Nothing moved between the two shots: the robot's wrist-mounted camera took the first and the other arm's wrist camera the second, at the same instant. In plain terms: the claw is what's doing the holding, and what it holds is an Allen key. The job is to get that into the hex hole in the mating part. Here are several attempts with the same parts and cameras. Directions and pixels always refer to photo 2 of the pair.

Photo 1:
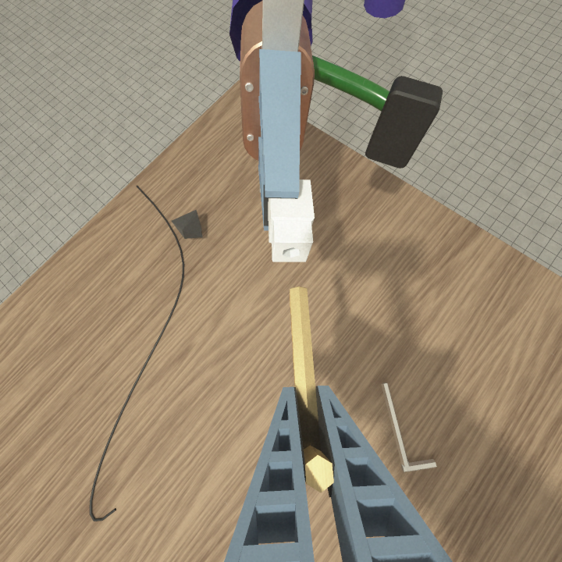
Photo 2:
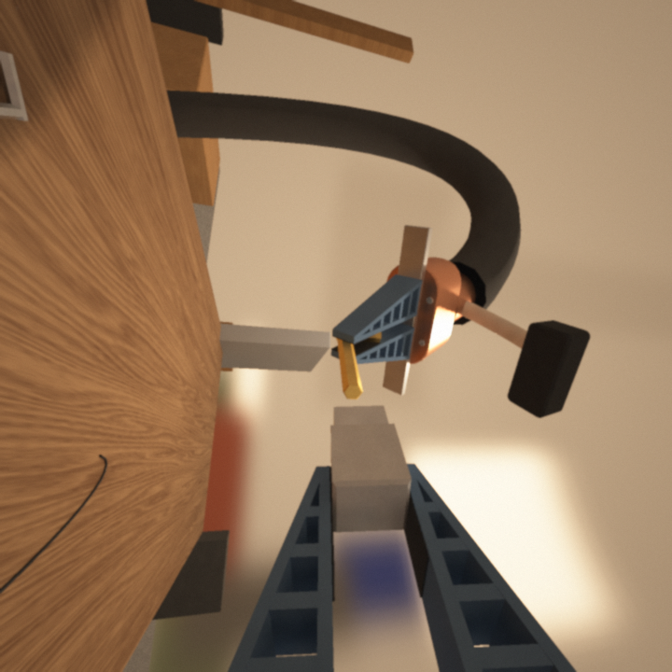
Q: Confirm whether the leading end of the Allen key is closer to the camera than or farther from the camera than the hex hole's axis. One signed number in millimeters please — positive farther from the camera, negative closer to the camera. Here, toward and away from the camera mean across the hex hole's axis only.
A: -2
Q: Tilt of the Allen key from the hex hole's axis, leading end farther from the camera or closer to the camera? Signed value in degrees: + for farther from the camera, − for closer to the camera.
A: 0.0
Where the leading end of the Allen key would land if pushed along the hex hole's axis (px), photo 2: [357, 420]
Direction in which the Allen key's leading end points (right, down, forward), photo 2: [0.04, 0.40, -0.91]

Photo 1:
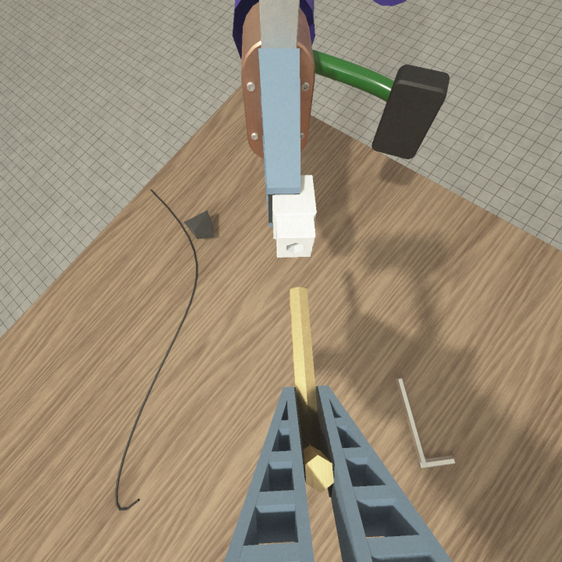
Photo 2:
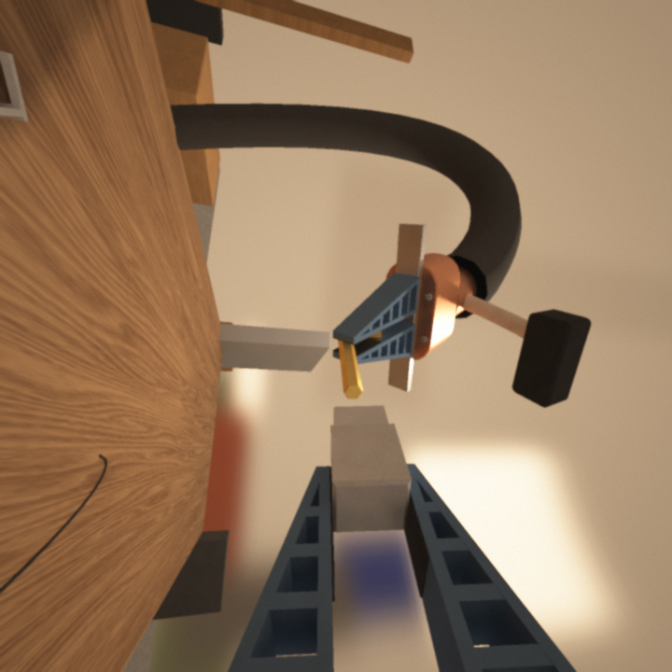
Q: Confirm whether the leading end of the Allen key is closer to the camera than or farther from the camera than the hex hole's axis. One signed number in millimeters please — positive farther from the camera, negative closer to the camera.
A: 0
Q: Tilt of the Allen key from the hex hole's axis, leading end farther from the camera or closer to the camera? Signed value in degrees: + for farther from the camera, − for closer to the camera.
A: 0.0
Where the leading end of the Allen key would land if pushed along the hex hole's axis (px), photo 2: [358, 424]
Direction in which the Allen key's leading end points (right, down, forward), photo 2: [0.04, 0.40, -0.92]
